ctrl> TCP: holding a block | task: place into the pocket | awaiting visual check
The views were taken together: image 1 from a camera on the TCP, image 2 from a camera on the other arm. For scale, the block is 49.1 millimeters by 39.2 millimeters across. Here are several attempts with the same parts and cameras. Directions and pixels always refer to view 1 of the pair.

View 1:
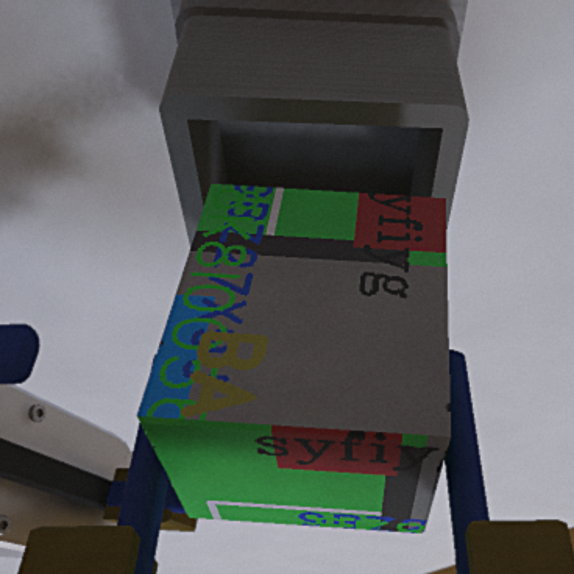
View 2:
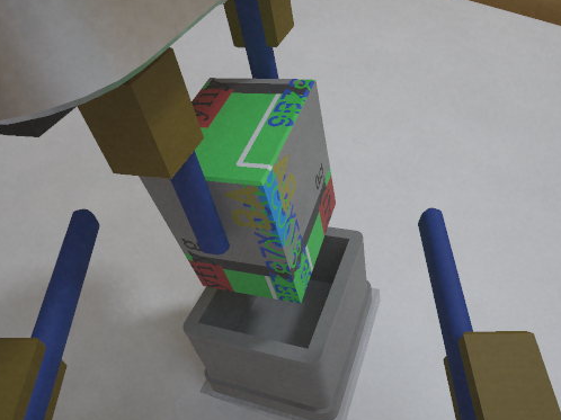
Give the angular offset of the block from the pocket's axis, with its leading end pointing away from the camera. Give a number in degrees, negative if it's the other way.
-1
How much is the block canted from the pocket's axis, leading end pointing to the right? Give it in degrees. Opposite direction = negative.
5
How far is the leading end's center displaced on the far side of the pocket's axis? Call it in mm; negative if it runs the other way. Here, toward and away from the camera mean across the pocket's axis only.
0
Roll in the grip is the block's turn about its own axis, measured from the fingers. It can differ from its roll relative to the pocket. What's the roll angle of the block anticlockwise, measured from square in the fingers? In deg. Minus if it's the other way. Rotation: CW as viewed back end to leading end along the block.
0

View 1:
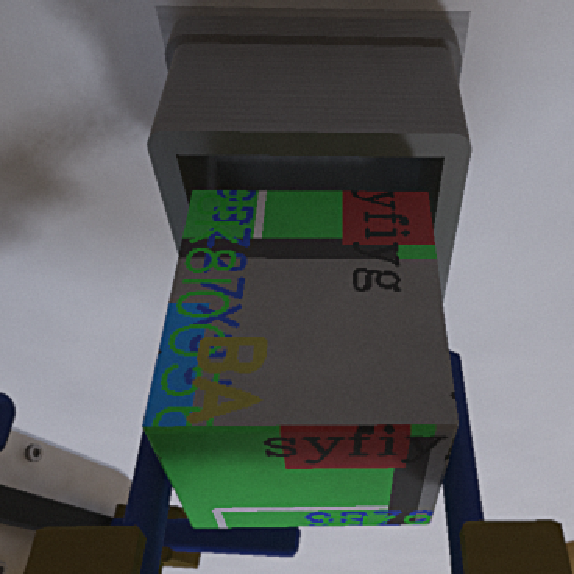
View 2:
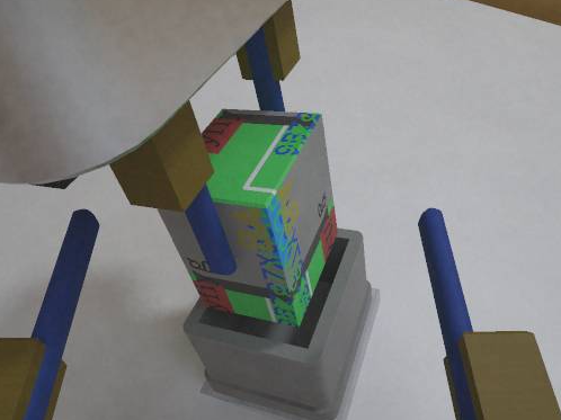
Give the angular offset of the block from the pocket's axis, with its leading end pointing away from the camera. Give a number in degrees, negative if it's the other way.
0
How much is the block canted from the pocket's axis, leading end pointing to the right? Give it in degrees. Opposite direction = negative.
0
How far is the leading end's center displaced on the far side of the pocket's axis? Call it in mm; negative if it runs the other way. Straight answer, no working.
0
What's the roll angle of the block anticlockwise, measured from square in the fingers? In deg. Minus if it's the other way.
0
